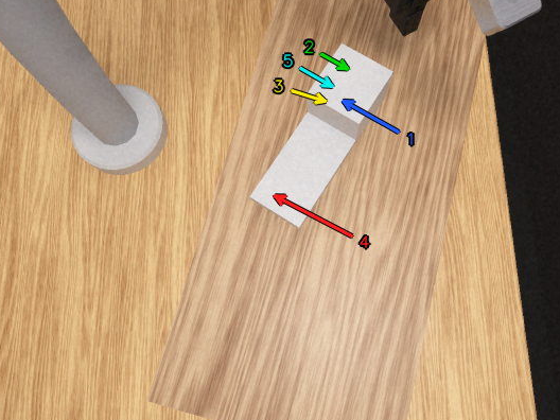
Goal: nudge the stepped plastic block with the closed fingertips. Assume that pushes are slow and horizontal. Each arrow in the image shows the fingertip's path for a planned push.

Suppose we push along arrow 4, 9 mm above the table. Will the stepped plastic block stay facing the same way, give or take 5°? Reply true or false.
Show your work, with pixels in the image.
The push goes from [351, 235] to [275, 196].
In the image, it goes mostly left.
The center of mass is at [335, 117].
The push's line passes below the center of mass.
Pushing left, below the center of mass, turns it clockwise.
Answer: false
